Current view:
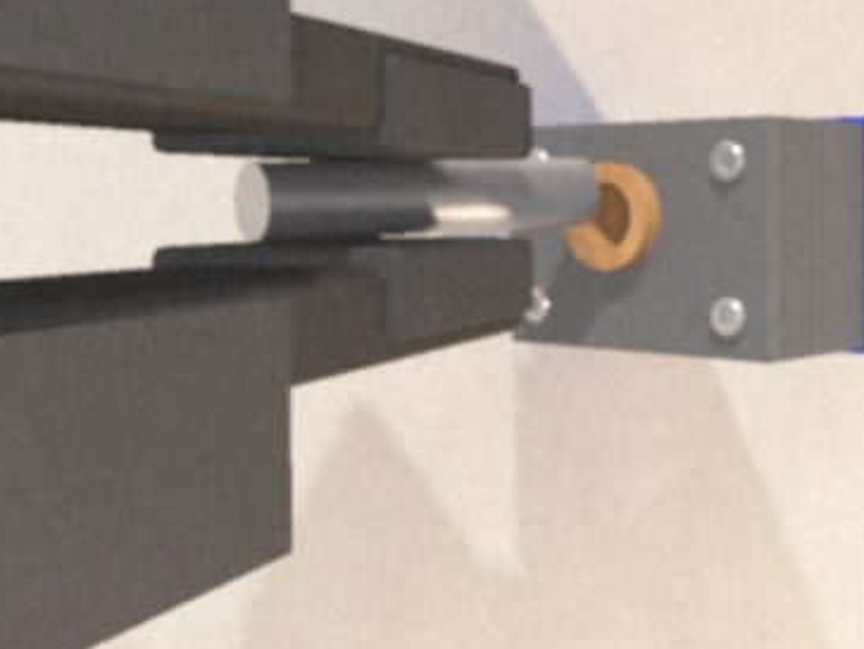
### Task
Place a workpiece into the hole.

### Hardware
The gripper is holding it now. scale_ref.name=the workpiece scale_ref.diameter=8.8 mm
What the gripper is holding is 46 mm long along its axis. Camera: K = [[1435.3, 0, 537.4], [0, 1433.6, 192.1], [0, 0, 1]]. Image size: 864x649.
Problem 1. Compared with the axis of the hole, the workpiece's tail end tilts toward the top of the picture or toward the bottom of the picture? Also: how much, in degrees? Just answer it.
down, 1 degree
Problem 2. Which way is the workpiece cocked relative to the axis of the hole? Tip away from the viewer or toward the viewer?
toward
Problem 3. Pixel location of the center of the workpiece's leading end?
(577, 191)
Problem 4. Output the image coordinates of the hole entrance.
(603, 216)
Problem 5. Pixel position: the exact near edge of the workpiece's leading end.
(599, 191)
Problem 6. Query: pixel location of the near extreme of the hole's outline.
(630, 216)
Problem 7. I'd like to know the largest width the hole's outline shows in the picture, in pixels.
70 px
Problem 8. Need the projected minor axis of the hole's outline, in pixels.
54 px
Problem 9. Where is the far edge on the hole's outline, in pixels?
(576, 216)
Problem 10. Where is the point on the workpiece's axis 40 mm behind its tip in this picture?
(297, 200)
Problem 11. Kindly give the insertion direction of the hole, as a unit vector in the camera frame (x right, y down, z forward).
[0.67, 0.00, 0.75]
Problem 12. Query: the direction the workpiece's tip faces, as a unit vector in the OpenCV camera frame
[0.80, -0.03, 0.60]
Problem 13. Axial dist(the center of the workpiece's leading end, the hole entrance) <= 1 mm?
no
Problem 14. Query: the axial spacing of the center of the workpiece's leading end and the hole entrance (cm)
0.54 cm
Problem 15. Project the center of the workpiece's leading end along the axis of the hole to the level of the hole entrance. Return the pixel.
(604, 191)
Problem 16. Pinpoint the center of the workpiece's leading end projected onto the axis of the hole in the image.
(576, 217)
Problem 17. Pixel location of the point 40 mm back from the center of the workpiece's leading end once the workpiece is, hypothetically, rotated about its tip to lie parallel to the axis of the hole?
(336, 191)
